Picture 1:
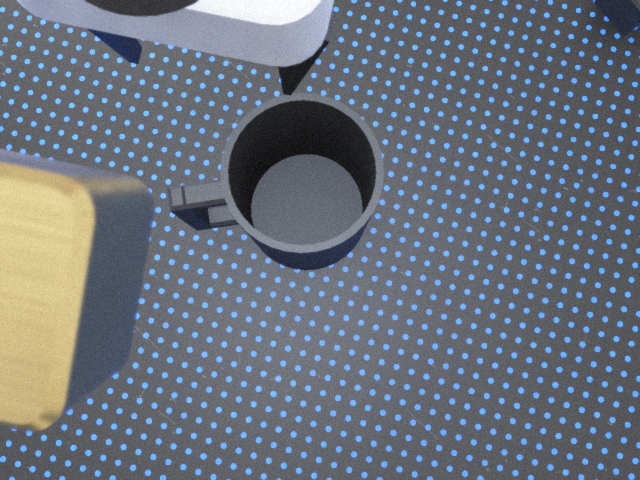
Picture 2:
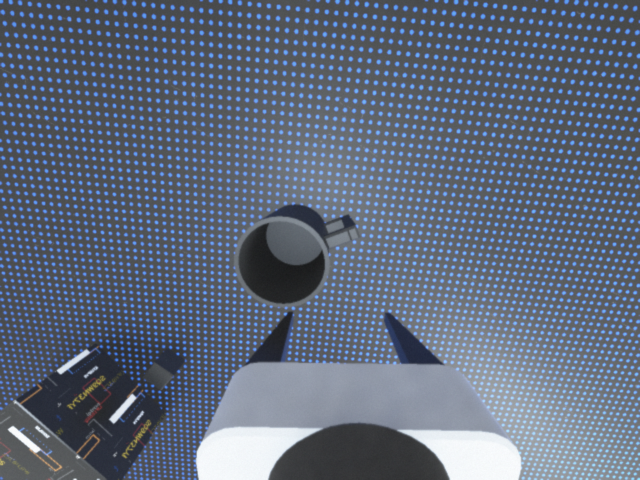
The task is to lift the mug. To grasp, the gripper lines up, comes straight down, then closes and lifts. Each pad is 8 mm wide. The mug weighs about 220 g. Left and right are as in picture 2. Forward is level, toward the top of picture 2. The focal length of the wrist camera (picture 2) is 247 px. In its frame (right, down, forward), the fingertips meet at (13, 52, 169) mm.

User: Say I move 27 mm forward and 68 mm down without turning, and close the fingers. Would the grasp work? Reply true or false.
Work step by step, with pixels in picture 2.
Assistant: Open fingertips: (301, 251) and (368, 251)
Their height above the table: 60 mm
Way in: clear.
The fingers overlap it by 39 mm from their tips.
Width at the pads: 6 mm
Once gripped, the pads press on it head-on.
Weight: about 220 g
Center of mass: (297, 243), 30 mm horizontally from the middle of where it's gripped
The pads can hold that.
Answer: true

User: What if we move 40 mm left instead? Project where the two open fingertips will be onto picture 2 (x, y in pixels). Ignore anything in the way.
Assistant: (235, 315) and (325, 316)

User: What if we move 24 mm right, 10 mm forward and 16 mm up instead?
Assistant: (329, 315) and (431, 316)

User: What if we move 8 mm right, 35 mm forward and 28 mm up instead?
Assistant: (299, 286) and (414, 286)

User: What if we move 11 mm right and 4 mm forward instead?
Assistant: (309, 310) and (401, 311)

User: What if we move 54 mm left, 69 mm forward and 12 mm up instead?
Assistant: (195, 217) and (302, 218)

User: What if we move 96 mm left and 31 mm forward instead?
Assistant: (148, 272) and (241, 273)

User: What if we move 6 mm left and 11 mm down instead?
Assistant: (287, 307) and (372, 308)

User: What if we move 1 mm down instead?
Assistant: (293, 315) and (384, 315)
